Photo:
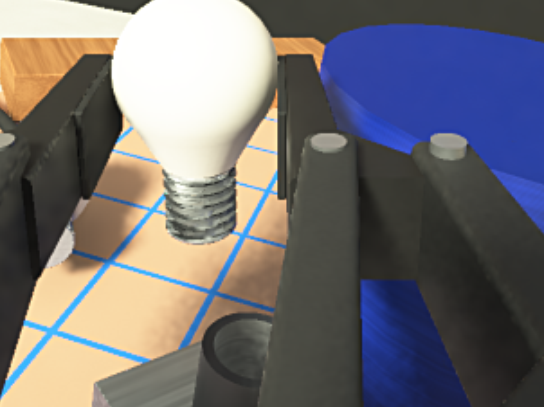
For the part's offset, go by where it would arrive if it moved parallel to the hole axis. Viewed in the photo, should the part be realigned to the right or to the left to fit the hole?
Right
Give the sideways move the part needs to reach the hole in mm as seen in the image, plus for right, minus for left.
+13.4 mm
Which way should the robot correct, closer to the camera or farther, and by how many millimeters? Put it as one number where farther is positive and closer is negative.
-11.8 mm
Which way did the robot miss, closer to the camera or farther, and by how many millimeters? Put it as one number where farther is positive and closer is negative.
+11.8 mm
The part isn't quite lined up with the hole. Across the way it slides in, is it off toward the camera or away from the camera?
away
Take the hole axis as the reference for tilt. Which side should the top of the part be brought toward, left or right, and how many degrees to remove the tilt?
Right, 9°
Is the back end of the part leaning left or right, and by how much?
Left, 9°
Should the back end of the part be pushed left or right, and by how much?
Right, 9°
